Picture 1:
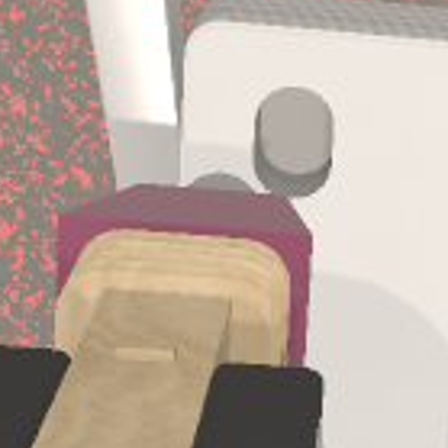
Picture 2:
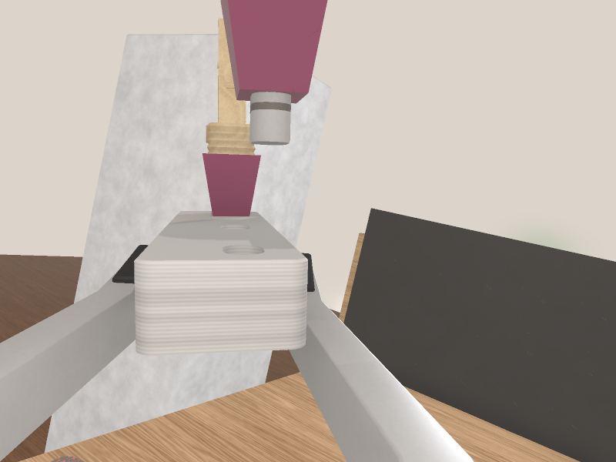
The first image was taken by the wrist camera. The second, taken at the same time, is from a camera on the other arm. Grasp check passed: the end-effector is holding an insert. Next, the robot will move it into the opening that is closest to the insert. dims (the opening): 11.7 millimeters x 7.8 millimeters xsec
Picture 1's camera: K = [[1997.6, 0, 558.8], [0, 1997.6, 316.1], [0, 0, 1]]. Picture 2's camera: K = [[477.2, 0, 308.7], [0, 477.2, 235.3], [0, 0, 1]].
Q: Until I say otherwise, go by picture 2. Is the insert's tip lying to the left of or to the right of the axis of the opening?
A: Right
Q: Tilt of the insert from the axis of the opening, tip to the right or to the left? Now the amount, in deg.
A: 0°
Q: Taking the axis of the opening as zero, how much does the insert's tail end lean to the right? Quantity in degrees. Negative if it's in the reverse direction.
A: 0
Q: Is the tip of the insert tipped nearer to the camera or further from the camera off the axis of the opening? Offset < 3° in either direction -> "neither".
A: neither
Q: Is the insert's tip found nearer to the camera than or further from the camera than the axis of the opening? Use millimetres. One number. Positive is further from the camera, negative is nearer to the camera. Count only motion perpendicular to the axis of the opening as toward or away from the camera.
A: 3
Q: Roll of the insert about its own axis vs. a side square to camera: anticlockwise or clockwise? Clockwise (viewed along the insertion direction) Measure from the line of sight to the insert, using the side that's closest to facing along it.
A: Anticlockwise
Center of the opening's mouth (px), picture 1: (293, 143)
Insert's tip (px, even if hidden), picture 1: (219, 230)
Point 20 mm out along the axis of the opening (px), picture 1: (278, 204)
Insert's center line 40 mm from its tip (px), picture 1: (163, 406)
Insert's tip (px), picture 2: (269, 143)
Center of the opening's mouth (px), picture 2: (243, 249)
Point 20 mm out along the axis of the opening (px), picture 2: (244, 144)
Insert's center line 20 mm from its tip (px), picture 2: (271, 36)
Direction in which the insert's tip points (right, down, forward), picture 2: [-0.03, 0.99, 0.13]
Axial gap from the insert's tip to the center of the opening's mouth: 21 mm
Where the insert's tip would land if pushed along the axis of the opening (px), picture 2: (267, 247)
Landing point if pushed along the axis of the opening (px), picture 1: (240, 165)
